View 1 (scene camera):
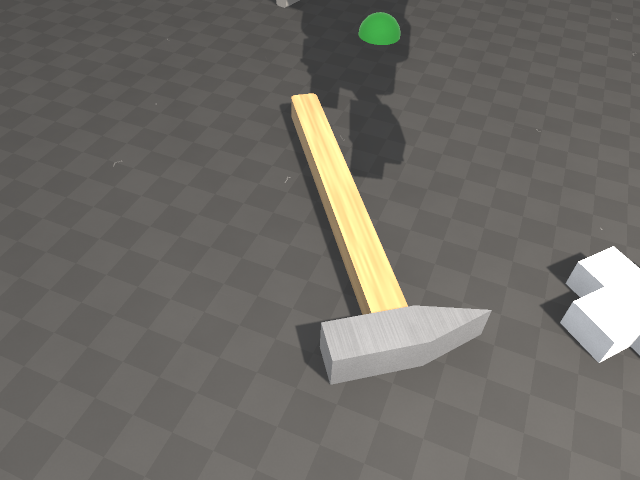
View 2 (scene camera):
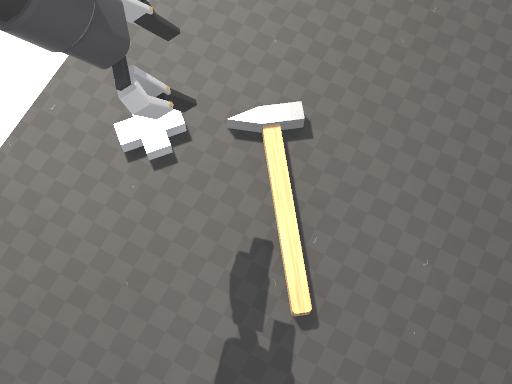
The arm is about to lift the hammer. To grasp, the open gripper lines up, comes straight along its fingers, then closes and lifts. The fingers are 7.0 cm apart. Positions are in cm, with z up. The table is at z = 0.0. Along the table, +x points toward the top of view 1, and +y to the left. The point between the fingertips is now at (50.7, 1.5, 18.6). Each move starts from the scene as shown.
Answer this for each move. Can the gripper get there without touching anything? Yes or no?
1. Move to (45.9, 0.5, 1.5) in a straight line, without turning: Yes
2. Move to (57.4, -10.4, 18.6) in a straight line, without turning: Yes
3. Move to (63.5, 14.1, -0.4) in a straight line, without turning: No
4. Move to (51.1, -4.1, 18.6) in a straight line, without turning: Yes
